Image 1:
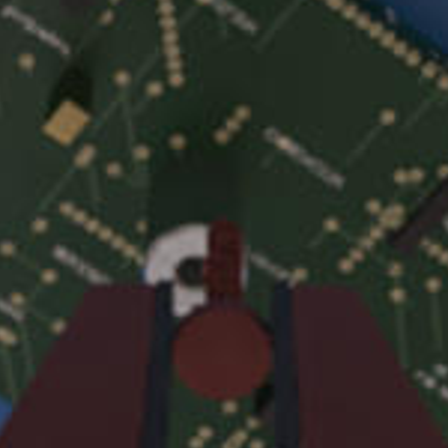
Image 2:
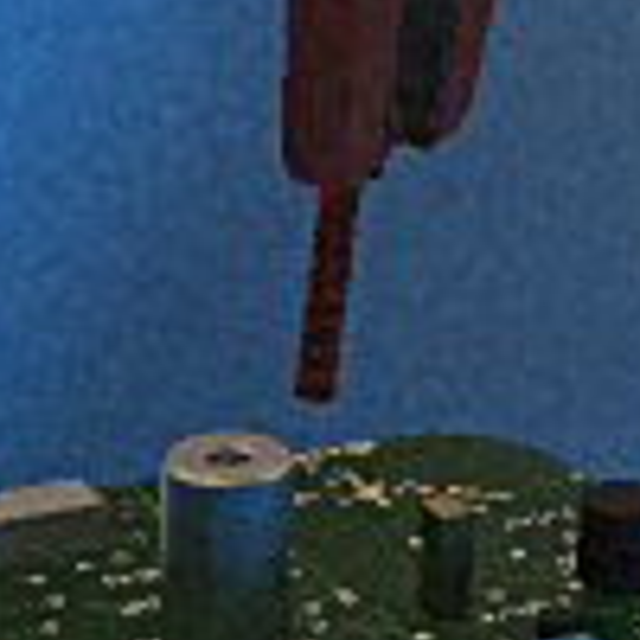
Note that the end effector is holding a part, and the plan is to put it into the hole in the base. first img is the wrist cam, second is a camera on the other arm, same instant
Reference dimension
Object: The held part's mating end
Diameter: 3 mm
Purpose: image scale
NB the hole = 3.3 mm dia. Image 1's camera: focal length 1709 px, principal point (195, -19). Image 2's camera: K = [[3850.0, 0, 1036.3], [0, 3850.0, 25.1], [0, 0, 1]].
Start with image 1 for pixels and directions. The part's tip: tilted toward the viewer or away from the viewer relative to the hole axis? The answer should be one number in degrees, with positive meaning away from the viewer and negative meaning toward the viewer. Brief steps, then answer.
If it were straight, the part would be seen about 29° from end-on
It's seen about 24° from end-on
Its rear end leans 29 - 24 = 5° toward the viewer, so its tip points away from the viewer
Final answer: 5
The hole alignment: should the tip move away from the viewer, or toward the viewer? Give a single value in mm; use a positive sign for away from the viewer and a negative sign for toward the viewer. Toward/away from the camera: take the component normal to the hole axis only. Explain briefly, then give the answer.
Image 1: tip at (224, 234), hole at (195, 274)
Image 2: tip at (314, 395), hole at (228, 455)
Let g be the gap along the axis, d the offset away from image 1's camera, and s the offset to the right in image 1
s ≈ 2.6 mm
In image 1 it looks -3.3 mm out along the axis: 0.5 g + 0.86 d - 0.01 s = -3.3
In image 2 it looks 4.1 mm out along the axis: 0.92 g + 0.17 d - 0.35 s = 4.1
Solving: g = 6.9 mm, d = -7.8 mm
Final answer: 7.8
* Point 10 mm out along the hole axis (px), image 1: (195, 336)
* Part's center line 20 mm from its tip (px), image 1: (222, 347)
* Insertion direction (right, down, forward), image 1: [-0.01, -0.35, 0.94]
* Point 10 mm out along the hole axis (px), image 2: (230, 324)
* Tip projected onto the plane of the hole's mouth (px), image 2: (311, 486)
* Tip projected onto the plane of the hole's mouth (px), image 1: (222, 195)
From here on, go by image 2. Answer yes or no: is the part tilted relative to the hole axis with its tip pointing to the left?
Yes
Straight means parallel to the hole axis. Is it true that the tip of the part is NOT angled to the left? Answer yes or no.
no
